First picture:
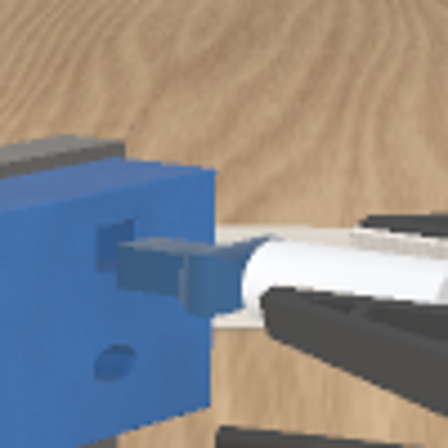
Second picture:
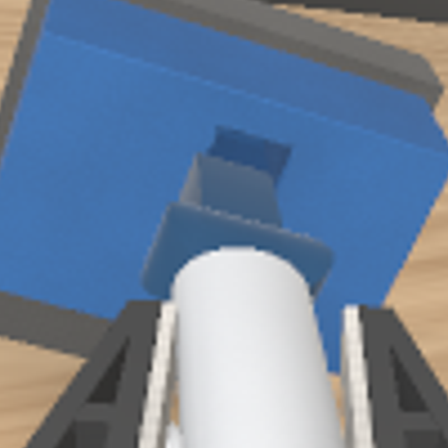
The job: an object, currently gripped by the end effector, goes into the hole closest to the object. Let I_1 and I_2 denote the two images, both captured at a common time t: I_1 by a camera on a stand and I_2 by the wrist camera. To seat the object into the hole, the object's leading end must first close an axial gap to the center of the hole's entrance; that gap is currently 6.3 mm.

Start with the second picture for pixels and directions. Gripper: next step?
Shift the object 4 mm right. Then push it straight in.

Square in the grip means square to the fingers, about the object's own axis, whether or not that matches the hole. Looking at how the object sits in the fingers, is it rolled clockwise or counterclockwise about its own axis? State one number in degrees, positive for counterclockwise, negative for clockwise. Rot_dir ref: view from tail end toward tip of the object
-20
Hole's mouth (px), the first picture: [116, 246]
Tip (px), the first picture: [133, 262]
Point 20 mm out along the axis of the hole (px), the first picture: [210, 259]
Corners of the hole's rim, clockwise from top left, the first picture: [97, 229], [136, 220], [135, 264], [97, 273]
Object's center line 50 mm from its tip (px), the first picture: [379, 295]
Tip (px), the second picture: [224, 183]
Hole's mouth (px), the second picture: [247, 161]
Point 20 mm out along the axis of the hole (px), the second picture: [261, 231]
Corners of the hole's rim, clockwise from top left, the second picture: [220, 128], [293, 149], [274, 193], [202, 172]
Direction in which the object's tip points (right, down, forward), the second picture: [-0.07, -0.45, 0.89]
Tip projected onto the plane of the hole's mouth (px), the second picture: [221, 163]
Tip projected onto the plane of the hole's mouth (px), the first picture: [104, 258]

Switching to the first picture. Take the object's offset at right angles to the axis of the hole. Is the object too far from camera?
No
